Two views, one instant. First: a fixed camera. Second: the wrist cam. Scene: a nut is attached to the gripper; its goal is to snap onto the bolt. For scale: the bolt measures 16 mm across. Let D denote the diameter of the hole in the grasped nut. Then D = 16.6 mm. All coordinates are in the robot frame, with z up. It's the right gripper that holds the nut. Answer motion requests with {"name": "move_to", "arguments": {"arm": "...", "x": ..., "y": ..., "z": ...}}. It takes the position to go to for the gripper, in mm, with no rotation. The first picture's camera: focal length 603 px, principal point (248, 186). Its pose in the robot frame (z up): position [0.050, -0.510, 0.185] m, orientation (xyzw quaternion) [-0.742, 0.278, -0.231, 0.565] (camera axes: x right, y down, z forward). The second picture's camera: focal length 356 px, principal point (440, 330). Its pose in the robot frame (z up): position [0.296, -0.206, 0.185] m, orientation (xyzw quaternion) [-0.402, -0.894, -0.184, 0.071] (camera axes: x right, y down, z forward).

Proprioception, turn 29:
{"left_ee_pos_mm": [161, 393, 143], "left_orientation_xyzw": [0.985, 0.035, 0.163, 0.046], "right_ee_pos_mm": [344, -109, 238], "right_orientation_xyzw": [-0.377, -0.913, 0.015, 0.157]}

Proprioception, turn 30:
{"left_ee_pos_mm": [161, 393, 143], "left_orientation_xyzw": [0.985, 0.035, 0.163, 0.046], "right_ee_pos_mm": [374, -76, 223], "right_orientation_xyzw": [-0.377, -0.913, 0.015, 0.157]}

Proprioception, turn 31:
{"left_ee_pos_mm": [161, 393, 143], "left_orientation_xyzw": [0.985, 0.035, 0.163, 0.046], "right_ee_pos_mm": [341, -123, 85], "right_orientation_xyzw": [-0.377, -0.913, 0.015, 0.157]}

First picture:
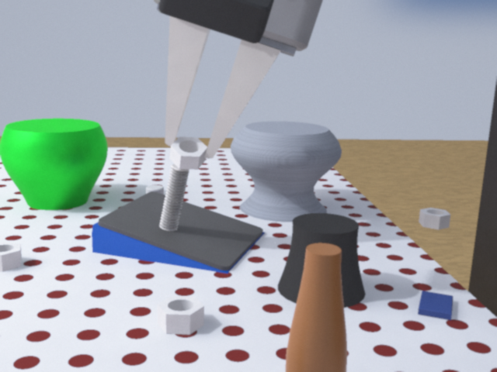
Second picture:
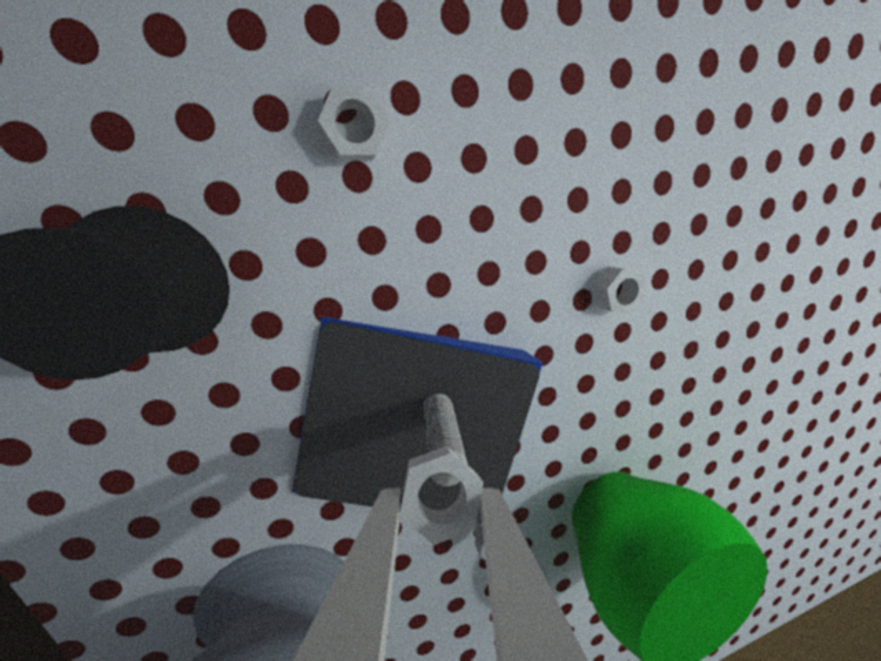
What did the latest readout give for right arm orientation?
[-0.377, -0.913, 0.015, 0.157]
